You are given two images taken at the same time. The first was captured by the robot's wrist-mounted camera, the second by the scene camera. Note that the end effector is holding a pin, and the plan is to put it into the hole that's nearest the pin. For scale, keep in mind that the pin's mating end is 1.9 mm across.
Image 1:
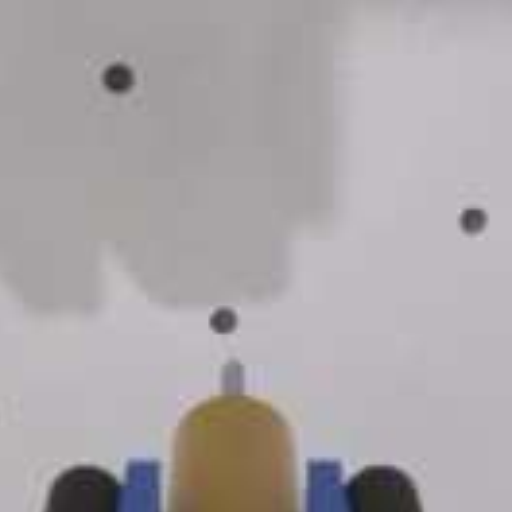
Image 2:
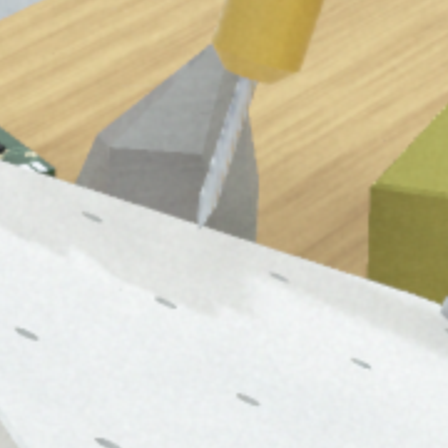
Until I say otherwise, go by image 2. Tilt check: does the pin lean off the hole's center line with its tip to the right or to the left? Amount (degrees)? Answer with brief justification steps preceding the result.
Tip at (198, 229)
20 mm back along its center line: (261, 38)
If it were straight, that would be at (280, 47)
The difference has a component of 20.3 px to the left
At about 10.16 px/mm, that's 20.3 / 10.16 = 2.0 mm
Its back end leans asin(2.0 / 20) = 6° that way, so its tip points to the right
Answer: 6° right
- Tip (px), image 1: (233, 359)
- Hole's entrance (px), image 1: (224, 321)
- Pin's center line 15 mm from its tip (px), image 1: (233, 433)
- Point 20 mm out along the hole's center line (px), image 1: (247, 420)
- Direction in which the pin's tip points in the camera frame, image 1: [0.00, -0.39, 0.92]
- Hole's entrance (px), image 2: (165, 302)
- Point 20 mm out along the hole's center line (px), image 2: (245, 123)
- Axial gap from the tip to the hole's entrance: 8.3 mm
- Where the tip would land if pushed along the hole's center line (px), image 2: (165, 302)
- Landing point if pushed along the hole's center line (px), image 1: (224, 321)
